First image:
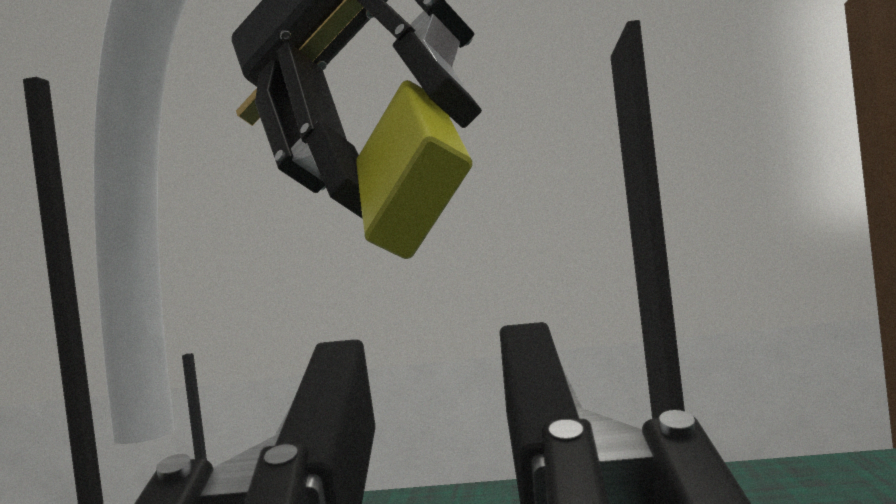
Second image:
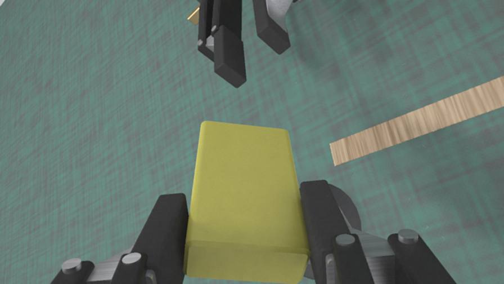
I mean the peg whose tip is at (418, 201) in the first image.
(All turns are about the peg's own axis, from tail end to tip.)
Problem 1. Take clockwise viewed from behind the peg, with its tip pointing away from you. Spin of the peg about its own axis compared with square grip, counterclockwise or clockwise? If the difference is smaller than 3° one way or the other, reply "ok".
clockwise
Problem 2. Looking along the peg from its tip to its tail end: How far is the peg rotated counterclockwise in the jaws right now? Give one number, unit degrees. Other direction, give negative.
14
